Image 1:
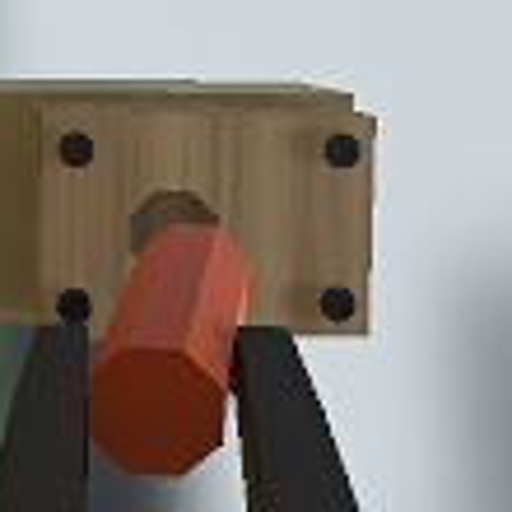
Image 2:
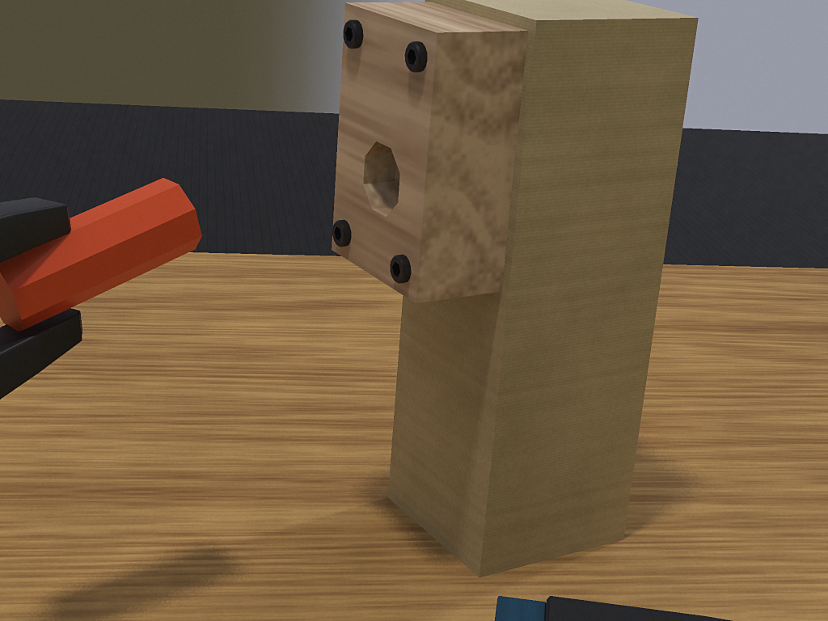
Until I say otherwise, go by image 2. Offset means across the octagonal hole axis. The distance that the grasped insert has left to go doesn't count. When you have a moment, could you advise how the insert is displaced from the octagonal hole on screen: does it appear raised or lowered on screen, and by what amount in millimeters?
Lowered, 3.3 mm
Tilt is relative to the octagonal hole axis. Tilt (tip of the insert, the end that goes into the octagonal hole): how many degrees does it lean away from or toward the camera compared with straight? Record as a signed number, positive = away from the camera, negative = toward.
4.4°
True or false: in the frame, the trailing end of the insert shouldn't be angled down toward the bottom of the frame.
True
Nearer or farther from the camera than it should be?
farther
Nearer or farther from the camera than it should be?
farther
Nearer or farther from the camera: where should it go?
nearer
